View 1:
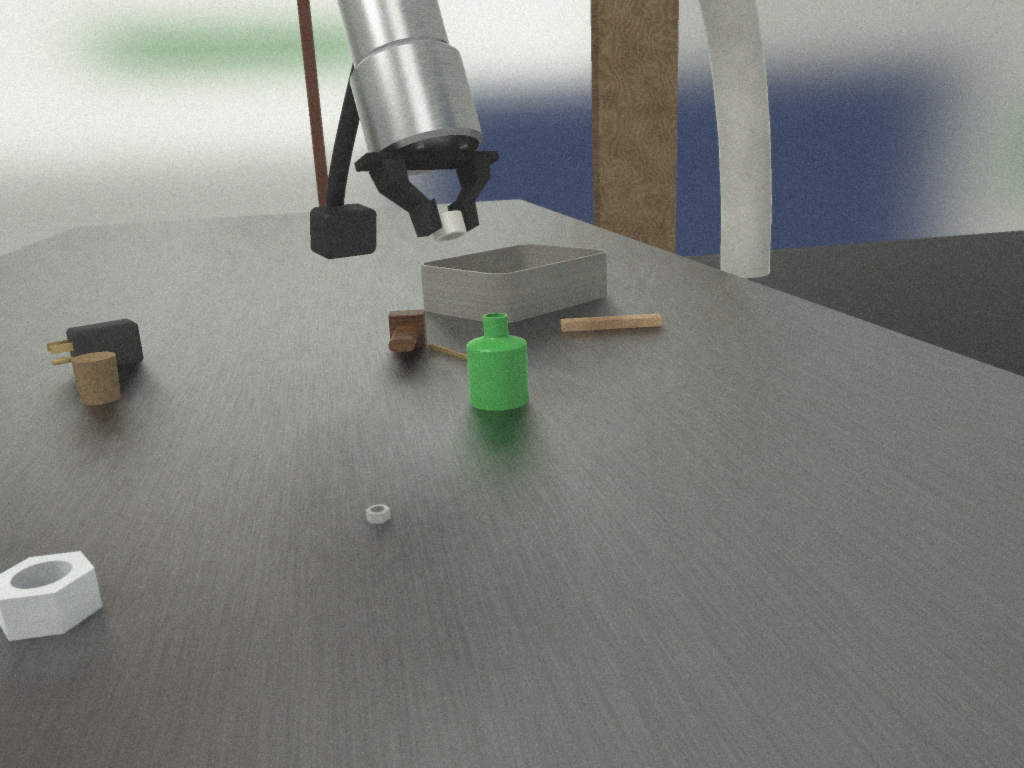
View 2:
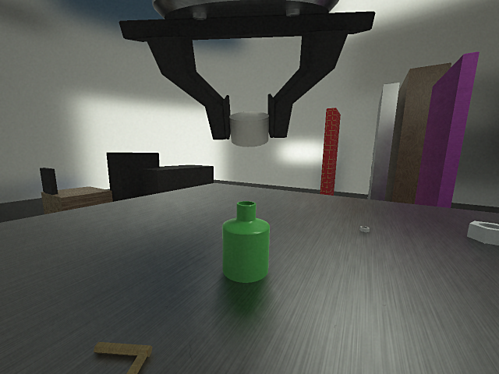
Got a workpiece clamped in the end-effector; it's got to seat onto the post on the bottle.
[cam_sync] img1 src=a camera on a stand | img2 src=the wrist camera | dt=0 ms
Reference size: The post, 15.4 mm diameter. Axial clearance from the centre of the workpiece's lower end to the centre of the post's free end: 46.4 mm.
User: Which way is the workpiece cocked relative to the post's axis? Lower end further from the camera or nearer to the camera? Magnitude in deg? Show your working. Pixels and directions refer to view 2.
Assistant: If it were straight, the workpiece would be seen about 93° from end-on
It's seen about 71° from end-on
Its rear end leans 93 - 71 = 22° nearer to the camera, so its lower end points further from the camera
Final answer: further, 22°
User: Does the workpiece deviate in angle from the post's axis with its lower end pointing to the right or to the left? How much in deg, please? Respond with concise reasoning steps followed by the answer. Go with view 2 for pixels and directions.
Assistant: Lower end at [249, 140]
10 mm back along its center line: [249, 122]
If it were straight, that would be at [250, 122]
The difference has a component of 0.8 px to the left
At about 1.81 px/mm, that's 0.8 / 1.81 = 0.4 mm
Its rear end leans asin(0.4 / 10) = 2° that way, so its lower end points to the right
Final answer: right, 2°
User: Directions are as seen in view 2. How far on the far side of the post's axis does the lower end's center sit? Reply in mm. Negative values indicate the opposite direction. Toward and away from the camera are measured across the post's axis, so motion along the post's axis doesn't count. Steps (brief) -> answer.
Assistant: View 2: lower end at [249, 140], post at [246, 203]
View 1: lower end at [450, 236], post at [495, 315]
Let g be the gap along the axis, d the offset away from view 2's camera, and s the offset to the right in view 2
s ≈ 1.7 mm
In view 2 it looks 35.8 mm out along the axis: 0.97 g + 0.24 d = 35.8
In view 1 it looks -25.9 mm across the axis (right is positive): 0.64 d - 0.77 s = -25.9
Solving: g = 46.4 mm, d = -38.4 mm
Final answer: -38.4
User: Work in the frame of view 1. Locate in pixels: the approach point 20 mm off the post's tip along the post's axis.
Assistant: [493, 283]
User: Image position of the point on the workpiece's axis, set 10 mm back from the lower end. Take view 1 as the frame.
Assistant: [446, 221]
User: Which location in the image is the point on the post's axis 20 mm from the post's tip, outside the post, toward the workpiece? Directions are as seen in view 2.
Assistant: [246, 178]
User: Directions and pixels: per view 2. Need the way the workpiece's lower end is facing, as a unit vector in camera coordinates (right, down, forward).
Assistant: [0.03, 0.85, 0.53]
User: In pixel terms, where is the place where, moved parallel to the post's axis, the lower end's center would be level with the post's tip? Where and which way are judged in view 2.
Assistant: [248, 218]
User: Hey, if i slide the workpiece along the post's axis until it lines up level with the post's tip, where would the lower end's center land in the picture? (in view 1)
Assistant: [455, 307]
